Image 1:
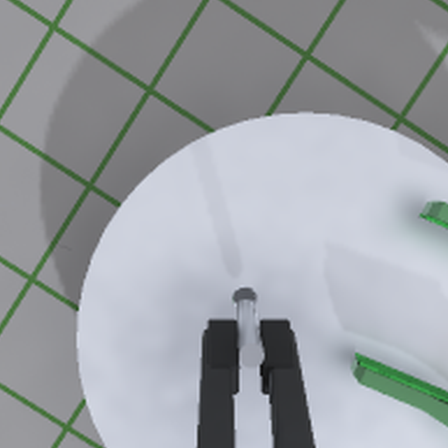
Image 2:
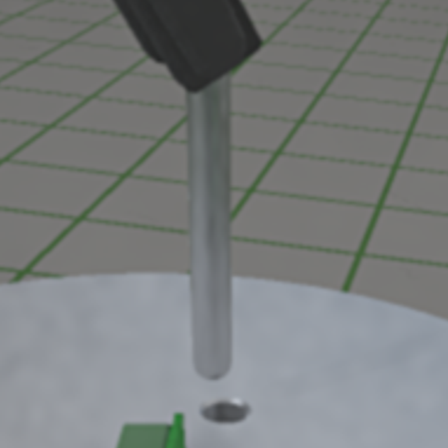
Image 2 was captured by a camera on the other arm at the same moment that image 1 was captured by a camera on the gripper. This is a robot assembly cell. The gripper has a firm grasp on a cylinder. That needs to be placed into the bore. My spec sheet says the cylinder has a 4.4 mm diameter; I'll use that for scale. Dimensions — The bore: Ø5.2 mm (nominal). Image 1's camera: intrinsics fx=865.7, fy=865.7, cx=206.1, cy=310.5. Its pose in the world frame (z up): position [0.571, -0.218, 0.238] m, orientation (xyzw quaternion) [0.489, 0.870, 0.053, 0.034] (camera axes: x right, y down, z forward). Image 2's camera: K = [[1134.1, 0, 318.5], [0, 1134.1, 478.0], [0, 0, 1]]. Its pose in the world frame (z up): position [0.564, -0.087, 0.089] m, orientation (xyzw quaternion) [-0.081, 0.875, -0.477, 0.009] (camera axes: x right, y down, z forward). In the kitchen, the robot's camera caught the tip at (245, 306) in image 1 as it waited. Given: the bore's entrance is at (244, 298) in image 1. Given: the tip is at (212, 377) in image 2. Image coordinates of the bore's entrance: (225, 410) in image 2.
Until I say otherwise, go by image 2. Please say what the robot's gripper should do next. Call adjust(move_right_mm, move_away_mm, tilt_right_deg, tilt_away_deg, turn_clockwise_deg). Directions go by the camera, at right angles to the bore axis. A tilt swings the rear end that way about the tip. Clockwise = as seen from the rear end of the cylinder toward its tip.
adjust(1.5, 0.5, 1, -1, 0)
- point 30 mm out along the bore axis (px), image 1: (249, 313)
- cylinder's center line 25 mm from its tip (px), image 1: (247, 322)
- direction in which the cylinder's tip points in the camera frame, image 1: [0.03, -0.14, 0.99]
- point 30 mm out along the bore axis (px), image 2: (230, 152)
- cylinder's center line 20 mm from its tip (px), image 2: (209, 205)
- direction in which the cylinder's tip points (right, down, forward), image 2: [-0.04, 0.84, 0.54]
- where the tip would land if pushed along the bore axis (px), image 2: (212, 412)
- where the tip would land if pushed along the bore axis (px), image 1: (244, 304)
